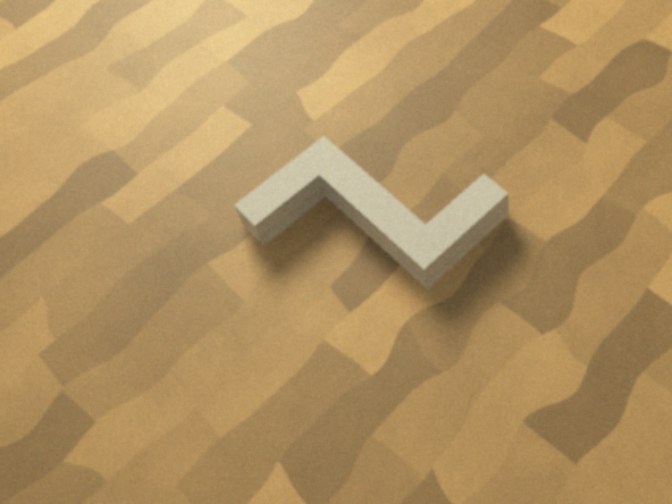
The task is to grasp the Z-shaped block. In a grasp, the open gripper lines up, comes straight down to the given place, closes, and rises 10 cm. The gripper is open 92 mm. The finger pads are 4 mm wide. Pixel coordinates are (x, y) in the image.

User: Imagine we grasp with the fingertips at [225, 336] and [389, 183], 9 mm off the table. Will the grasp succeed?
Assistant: Yes.
